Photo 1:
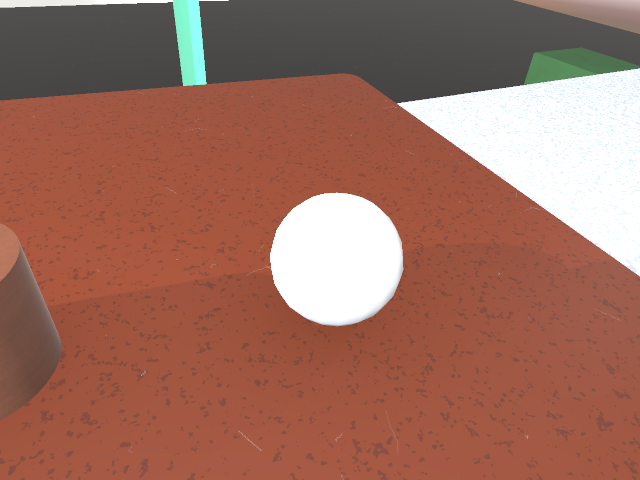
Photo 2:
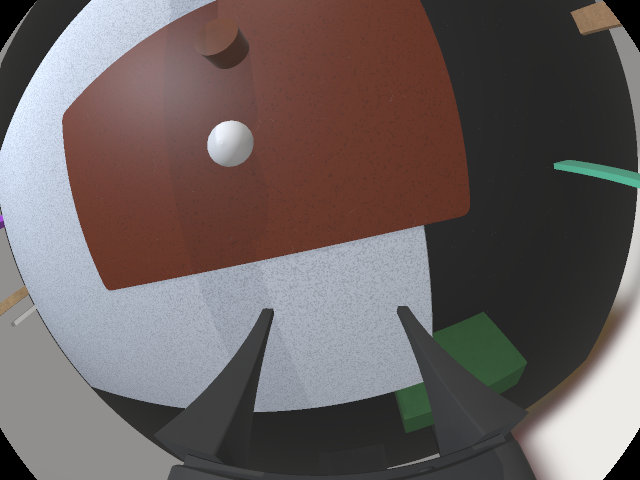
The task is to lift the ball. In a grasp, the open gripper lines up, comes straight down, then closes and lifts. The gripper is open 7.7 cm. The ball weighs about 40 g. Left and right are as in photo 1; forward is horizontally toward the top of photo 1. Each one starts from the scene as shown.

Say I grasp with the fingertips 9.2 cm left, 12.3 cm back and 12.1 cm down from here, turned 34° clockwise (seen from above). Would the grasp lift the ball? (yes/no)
yes

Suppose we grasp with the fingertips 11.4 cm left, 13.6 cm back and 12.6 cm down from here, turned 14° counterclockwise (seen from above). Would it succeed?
No.

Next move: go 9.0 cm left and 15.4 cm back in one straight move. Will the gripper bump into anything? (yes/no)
no

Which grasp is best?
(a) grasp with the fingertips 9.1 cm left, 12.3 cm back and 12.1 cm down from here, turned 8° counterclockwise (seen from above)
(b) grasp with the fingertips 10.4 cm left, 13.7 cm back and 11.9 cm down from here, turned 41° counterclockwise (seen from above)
(a)

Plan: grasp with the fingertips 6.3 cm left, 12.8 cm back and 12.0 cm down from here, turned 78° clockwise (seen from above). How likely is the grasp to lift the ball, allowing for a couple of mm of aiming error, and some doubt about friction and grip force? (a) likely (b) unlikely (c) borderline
b

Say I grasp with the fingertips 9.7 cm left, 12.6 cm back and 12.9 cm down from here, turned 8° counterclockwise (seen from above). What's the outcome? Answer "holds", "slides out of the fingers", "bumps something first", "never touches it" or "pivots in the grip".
holds
